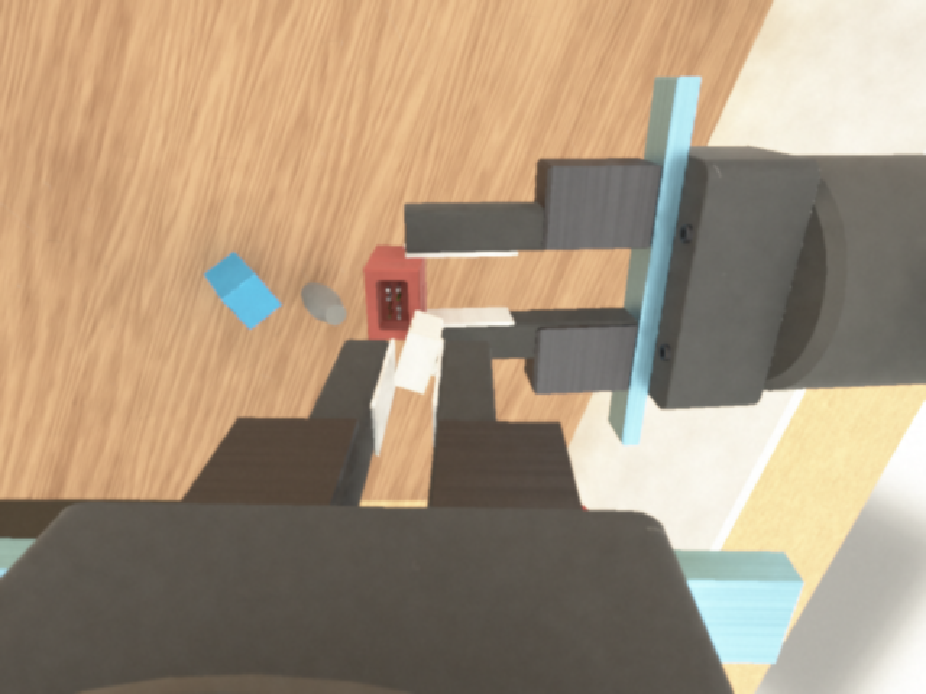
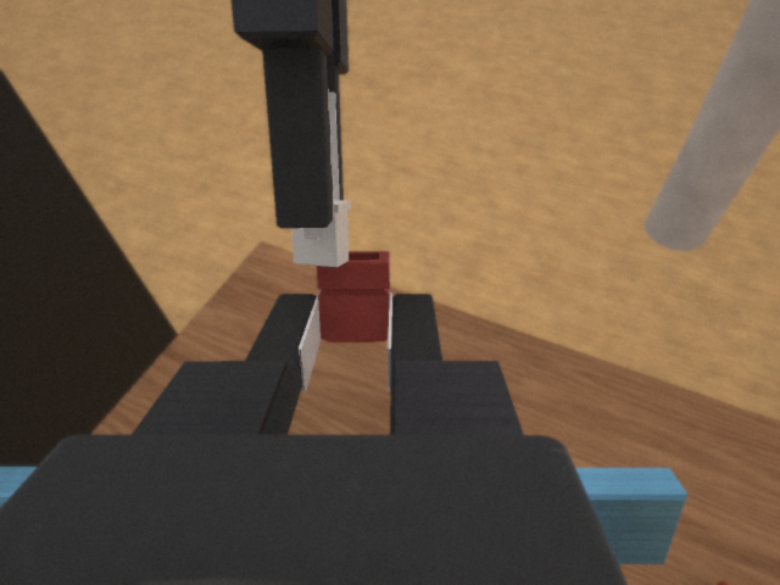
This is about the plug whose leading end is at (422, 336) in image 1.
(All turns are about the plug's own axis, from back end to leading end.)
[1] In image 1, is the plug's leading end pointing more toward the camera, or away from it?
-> away

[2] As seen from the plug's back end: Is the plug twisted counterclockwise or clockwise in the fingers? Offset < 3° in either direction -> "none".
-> clockwise

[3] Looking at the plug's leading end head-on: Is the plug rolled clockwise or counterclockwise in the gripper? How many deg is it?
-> 18.2° counterclockwise
